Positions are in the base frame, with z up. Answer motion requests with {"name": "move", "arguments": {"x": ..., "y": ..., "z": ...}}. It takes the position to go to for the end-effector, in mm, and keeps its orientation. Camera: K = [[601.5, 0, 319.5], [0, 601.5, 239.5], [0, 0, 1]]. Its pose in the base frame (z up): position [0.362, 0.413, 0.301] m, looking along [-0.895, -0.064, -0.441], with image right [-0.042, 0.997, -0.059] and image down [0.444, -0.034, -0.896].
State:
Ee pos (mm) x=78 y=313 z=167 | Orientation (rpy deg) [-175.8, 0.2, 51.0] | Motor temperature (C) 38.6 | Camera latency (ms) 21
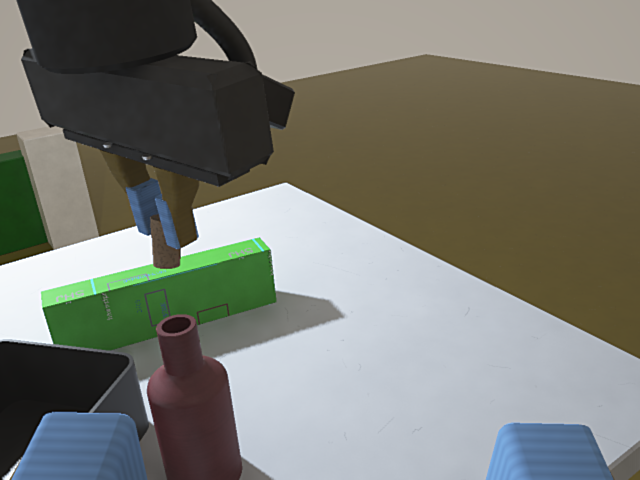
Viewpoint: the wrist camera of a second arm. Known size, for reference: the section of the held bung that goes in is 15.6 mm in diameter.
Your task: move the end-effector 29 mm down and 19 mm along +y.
{"name": "move", "arguments": {"x": 78, "y": 332, "z": 138}}

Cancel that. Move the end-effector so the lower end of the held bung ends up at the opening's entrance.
{"name": "move", "arguments": {"x": 81, "y": 313, "z": 130}}

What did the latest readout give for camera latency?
21 ms
